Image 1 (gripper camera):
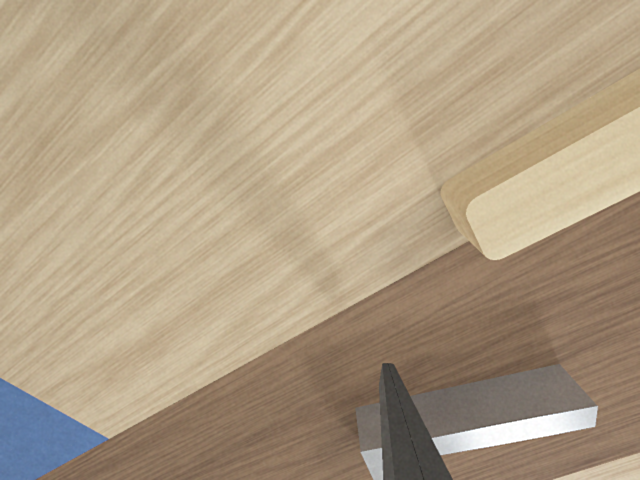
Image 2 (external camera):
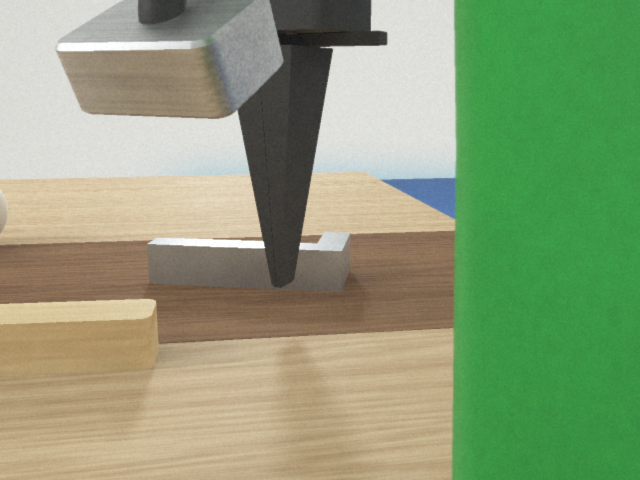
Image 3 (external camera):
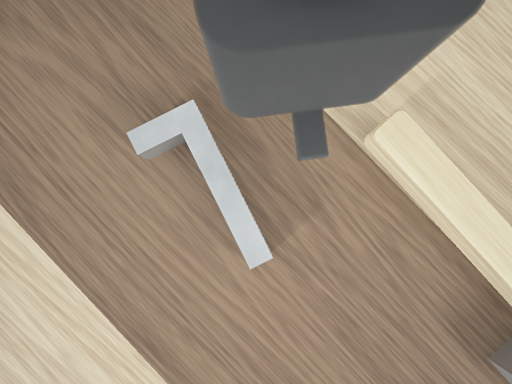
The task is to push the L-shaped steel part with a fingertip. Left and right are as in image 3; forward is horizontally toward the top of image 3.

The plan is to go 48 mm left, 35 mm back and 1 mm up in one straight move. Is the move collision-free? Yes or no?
No
